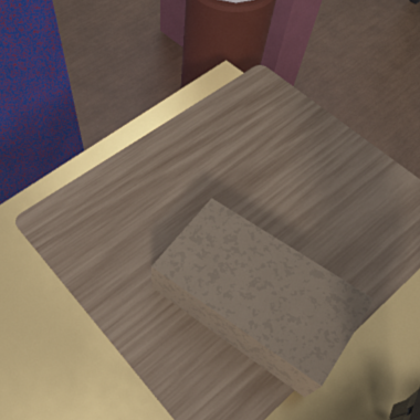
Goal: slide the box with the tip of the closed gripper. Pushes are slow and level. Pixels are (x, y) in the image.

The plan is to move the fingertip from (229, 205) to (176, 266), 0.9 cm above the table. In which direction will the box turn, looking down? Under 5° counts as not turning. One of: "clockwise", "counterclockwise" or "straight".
counterclockwise
